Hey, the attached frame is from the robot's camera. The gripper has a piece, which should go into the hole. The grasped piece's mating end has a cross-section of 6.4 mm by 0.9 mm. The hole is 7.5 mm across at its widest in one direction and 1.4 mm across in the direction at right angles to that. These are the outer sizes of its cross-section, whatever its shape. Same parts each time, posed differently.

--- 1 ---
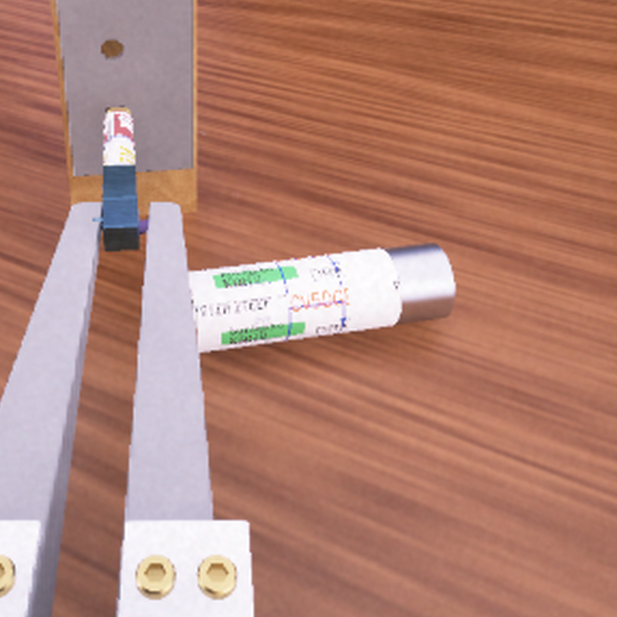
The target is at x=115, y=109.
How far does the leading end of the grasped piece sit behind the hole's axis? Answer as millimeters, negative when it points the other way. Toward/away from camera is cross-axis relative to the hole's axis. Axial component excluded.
-1.4
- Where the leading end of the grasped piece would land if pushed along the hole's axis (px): x=117, y=104

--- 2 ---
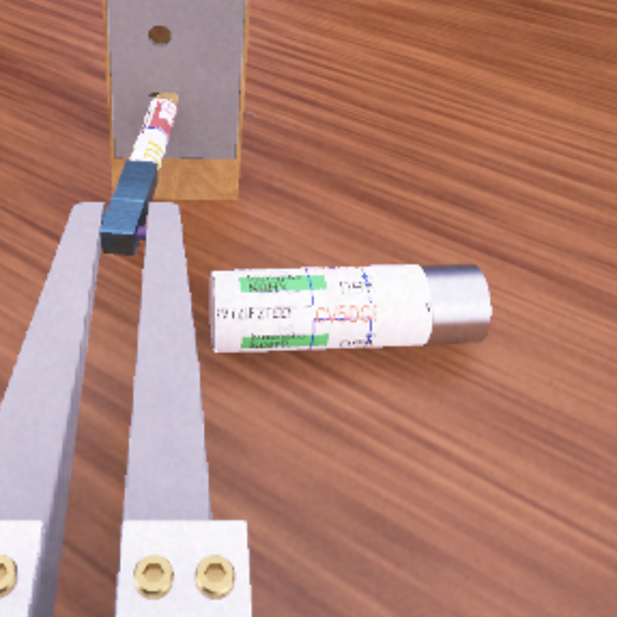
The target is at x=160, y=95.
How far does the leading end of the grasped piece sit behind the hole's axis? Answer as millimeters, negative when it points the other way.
-1.3
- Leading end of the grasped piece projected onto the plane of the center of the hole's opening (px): x=168, y=91

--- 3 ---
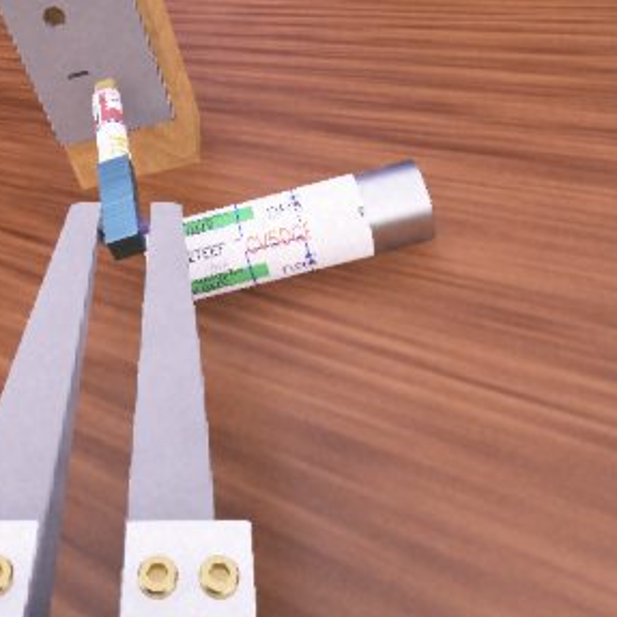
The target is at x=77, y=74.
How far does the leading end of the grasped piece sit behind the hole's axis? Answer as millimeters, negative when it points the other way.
-4.4
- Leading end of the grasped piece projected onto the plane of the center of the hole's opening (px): x=106, y=67
